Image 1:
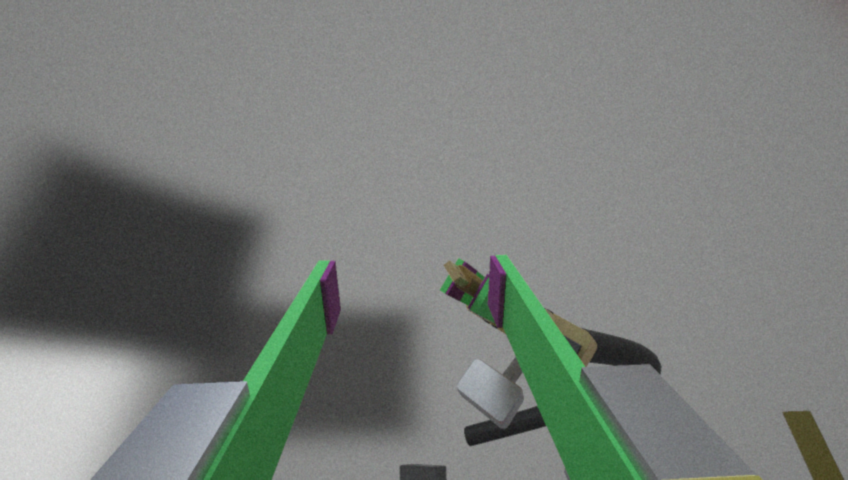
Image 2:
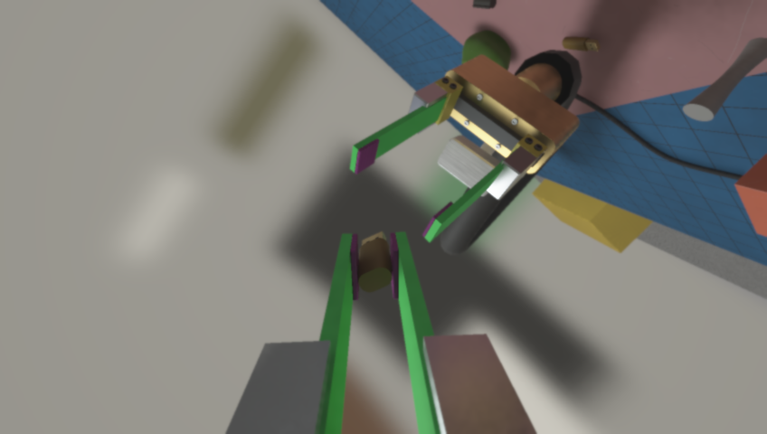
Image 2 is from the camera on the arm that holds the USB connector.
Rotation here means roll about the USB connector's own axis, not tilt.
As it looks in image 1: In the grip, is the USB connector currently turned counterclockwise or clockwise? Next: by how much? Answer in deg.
Clockwise, 25°

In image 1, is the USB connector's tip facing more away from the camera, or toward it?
Toward

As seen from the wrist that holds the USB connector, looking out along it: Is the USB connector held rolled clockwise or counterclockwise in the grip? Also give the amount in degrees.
Counterclockwise, 25°

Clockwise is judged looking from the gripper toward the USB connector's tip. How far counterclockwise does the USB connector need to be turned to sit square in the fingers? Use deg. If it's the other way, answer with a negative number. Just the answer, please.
-25

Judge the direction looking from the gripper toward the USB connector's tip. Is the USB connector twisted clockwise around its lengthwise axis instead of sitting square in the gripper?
No
